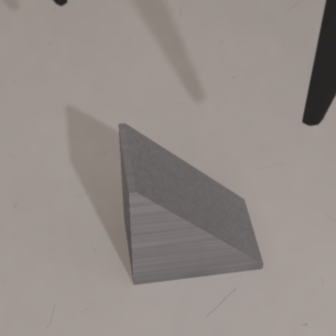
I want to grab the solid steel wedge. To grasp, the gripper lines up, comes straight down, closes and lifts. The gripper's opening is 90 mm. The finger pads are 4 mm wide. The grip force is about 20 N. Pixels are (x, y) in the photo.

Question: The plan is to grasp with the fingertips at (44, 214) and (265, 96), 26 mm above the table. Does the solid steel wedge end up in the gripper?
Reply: No.
